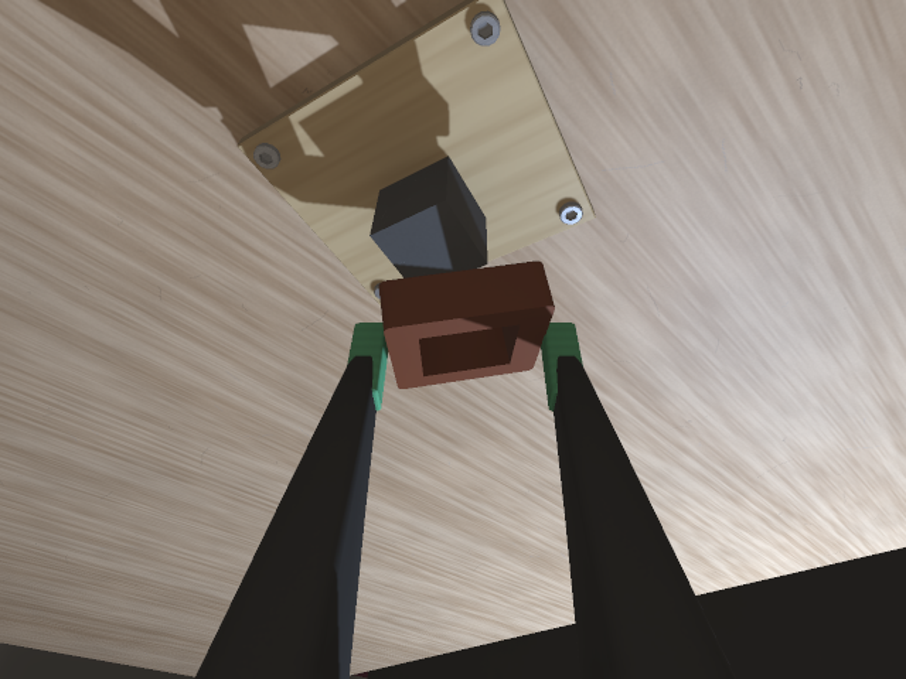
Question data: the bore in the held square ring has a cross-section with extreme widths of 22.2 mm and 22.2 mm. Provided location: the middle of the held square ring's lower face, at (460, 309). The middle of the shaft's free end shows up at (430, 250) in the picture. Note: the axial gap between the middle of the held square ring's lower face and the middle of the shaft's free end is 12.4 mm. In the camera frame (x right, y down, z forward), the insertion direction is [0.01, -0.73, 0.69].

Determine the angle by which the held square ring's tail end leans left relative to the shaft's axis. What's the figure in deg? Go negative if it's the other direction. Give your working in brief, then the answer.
Leading end at (460, 309)
10 mm back along its center line: (467, 346)
If it were straight, that would be at (459, 340)
The difference has a component of 8.3 px right
At about 4.3 px/mm, that's 8.3 / 4.3 = 1.9 mm
Its tail end leans asin(1.9 / 10) = 11° that way, so its leading end points left
Final answer: -11
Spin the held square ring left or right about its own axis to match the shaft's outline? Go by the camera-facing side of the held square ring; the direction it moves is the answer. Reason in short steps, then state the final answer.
Across its leading end, its midline runs from (386, 320) to (532, 300)
Matched to the shaft, that would run from (398, 334) to (528, 283)
So it's rolled about 28° right
Final answer: left
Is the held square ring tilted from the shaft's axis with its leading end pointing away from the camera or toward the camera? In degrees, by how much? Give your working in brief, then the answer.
Leading end at (460, 309)
10 mm back along its center line: (467, 346)
If it were straight, that would be at (459, 340)
The difference has a component of 8.3 px away from the camera
At about 2.89 px/mm, that's 8.3 / 2.89 = 2.9 mm
Its tail end leans asin(2.9 / 10) = 17° that way, so its leading end points toward the camera
Final answer: toward, 17°
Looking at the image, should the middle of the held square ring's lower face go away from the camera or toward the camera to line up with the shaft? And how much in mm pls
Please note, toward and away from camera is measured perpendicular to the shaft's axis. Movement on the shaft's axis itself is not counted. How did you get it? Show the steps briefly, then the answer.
Leading end at (460, 309), shaft at (430, 250)
Gap along the axis ≈ 12.4 mm
Pushed straight on, it lands at (461, 276)
Its miss has a component of 24.4 px away from the camera
Scale that way ≈ 3.08 px/mm
Offset = 24.4 / 3.08 = 7.9 mm
Final answer: toward, 7.9 mm
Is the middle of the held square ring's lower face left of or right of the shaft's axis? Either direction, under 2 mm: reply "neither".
right
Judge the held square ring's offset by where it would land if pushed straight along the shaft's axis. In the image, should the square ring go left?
Yes
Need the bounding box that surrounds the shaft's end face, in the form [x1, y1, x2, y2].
[369, 199, 487, 293]
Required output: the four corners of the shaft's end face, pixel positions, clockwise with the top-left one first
(369, 235), (446, 199), (487, 264), (416, 293)
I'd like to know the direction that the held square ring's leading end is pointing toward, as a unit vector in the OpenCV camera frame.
[-0.16, -0.89, 0.43]
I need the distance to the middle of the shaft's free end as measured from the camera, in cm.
13.4 cm
